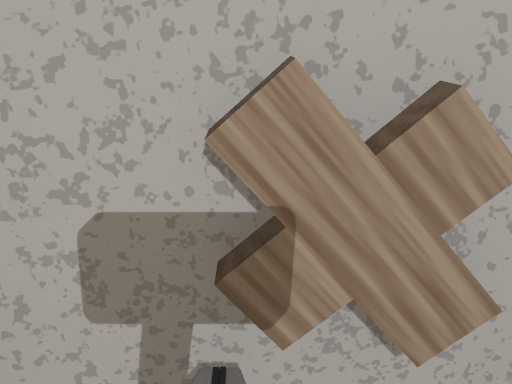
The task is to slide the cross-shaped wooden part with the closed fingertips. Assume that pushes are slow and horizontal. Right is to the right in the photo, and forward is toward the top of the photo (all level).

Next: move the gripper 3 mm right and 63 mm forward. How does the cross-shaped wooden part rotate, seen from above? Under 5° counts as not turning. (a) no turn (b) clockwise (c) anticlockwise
b

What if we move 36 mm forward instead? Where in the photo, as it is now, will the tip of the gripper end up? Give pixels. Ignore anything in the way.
[216, 271]
